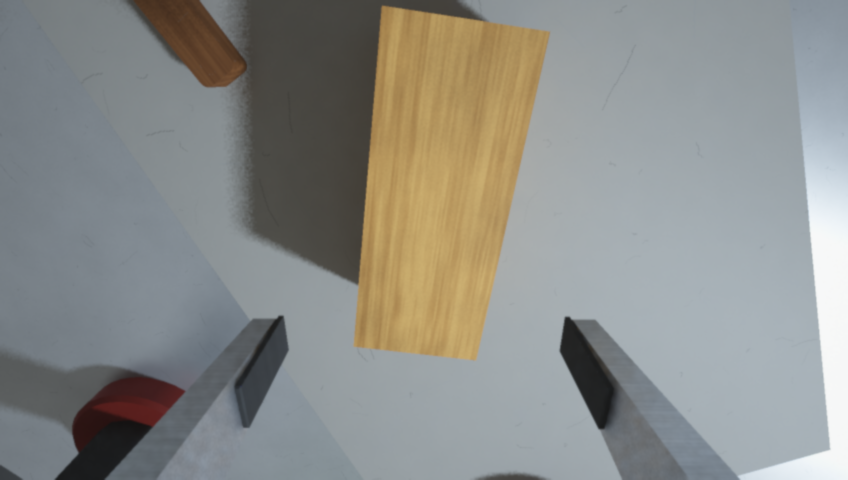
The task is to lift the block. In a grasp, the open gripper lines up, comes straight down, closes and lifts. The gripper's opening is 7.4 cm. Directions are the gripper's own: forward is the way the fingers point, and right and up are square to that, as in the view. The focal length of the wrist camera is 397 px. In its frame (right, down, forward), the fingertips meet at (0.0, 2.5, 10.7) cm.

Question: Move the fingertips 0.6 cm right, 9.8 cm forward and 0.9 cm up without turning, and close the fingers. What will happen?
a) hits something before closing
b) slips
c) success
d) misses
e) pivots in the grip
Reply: c
